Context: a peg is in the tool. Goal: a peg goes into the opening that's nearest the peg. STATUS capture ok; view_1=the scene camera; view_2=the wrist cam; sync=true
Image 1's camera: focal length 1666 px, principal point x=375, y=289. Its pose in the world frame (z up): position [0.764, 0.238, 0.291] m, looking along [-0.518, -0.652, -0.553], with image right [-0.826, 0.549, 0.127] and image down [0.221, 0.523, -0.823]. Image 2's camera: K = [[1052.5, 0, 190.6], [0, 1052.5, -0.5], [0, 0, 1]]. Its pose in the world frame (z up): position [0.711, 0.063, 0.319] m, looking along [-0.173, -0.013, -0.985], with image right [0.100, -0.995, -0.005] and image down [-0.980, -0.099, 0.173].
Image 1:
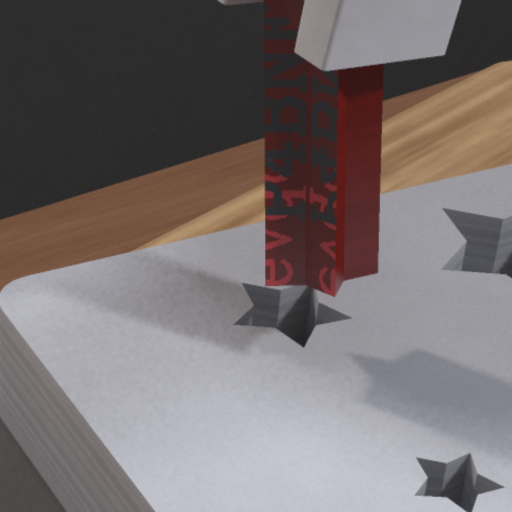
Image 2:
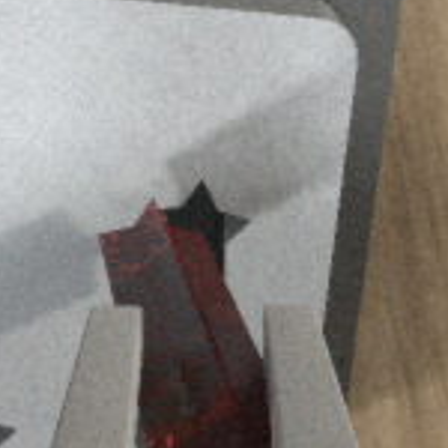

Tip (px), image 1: x=316, y=272
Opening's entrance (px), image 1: x=288, y=310
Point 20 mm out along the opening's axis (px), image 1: x=301, y=206
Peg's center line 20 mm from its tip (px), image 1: x=318, y=151
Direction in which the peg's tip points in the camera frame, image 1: [-0.02, 0.91, 0.42]
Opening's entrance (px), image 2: x=197, y=232
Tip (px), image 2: x=149, y=249
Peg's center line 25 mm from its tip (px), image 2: x=173, y=319
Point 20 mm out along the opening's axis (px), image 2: x=197, y=279
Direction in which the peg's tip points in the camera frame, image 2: [-0.18, -0.19, 0.97]
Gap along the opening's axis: 13 mm
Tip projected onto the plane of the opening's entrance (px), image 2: x=152, y=220
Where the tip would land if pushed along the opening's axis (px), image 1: x=307, y=339
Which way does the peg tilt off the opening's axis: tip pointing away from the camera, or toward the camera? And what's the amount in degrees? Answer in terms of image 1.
9° toward
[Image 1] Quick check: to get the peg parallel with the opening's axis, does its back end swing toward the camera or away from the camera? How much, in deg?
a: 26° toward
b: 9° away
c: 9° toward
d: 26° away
c
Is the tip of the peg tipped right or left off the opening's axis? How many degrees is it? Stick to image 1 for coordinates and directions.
6° right
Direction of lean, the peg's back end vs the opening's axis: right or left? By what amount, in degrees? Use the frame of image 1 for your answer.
6° left
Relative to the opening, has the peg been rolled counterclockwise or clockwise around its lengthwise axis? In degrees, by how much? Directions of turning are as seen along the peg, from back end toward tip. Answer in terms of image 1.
2° counterclockwise
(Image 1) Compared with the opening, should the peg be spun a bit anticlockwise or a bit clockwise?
clockwise
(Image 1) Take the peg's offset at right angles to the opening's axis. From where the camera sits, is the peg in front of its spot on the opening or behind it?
in front
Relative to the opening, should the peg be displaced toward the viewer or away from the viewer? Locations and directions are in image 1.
Away from the viewer
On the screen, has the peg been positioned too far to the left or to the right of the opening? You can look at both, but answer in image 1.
It has been positioned too far to the right.
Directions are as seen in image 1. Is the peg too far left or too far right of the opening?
right
